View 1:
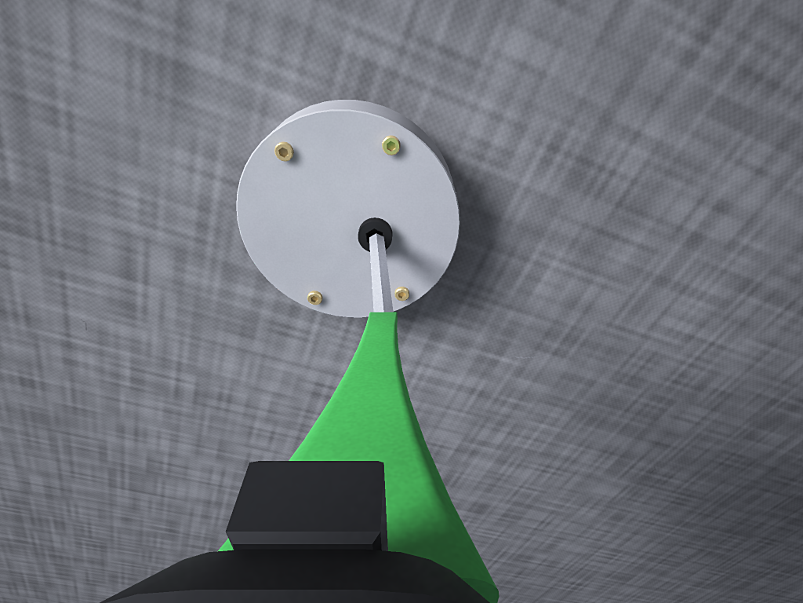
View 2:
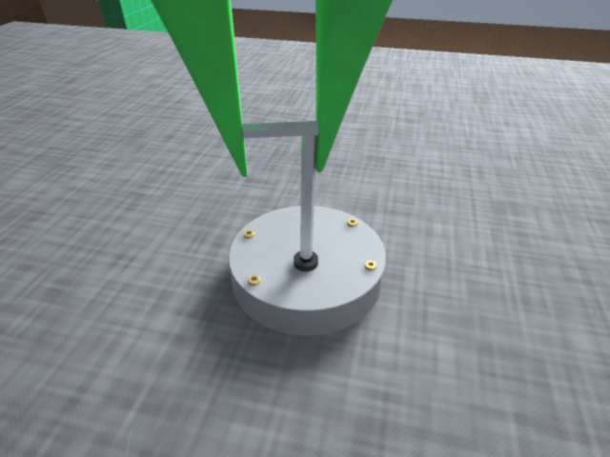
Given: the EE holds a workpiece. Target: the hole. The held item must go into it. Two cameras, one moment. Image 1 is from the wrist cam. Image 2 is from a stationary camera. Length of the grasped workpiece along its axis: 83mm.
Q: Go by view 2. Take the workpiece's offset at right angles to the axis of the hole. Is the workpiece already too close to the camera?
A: Yes
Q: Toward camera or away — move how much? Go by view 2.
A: 0.8 mm away from the camera.
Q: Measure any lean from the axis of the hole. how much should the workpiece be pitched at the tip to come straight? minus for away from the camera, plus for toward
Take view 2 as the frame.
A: +5°
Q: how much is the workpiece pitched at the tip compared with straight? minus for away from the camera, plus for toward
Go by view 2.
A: -5°
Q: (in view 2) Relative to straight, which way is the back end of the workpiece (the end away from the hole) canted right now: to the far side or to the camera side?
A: Camera side
